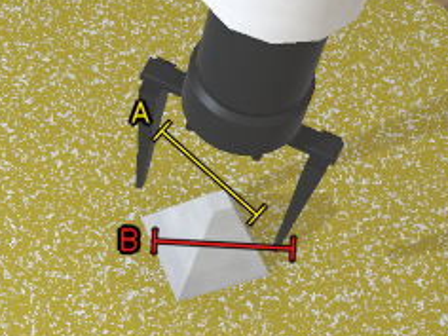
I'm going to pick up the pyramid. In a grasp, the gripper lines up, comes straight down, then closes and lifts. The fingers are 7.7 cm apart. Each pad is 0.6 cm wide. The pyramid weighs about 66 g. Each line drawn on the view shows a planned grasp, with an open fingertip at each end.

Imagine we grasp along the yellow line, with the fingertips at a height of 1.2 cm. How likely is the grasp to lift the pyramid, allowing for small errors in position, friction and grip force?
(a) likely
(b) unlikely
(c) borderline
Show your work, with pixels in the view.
Open fingertips: (161, 131) and (256, 215)
Way in: clear.
The fingers overlap it by 0.3 cm from their tips.
They only catch its edge, so the first finger pushes it aside.
Answer: b
